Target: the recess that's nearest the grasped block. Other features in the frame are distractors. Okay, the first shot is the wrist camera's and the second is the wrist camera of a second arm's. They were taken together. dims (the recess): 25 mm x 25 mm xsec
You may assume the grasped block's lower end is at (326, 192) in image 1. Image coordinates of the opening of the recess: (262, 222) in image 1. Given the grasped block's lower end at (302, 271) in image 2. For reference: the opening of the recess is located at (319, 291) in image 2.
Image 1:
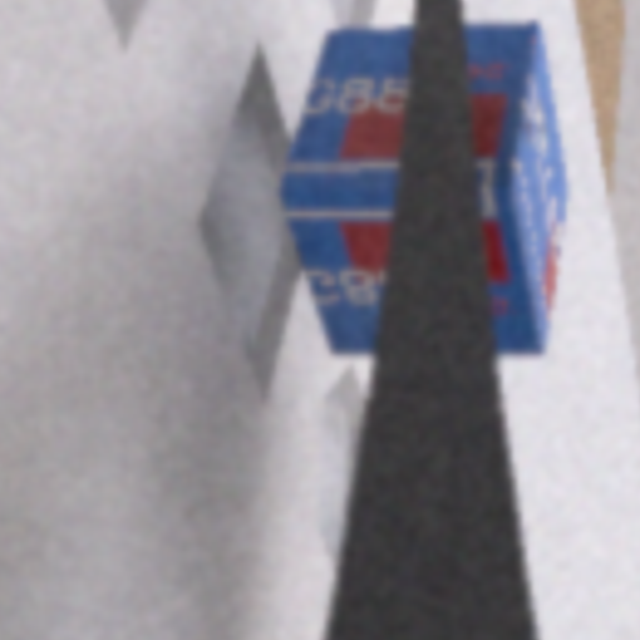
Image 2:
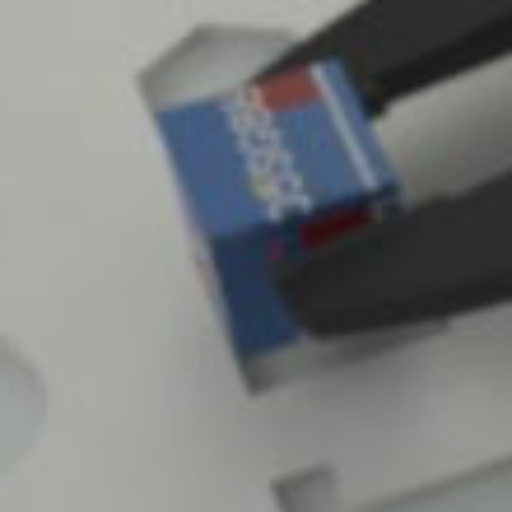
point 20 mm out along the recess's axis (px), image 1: (466, 219)
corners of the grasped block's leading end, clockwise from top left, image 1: (324, 34), (367, 192), (328, 349), (277, 191)
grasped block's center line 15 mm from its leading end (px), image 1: (482, 189)
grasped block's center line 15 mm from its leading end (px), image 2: (282, 182)
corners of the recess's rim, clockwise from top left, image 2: (191, 252), (385, 193), (451, 330), (249, 396)
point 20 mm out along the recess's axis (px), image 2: (293, 174)
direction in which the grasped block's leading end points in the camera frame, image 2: [0.01, 0.61, 0.79]
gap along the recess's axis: 6.6 mm
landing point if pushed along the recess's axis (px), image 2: (311, 308)
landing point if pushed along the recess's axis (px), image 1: (260, 193)

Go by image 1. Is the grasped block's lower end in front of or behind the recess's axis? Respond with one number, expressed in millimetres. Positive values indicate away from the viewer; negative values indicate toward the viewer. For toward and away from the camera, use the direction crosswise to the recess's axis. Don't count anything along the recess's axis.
-0.3
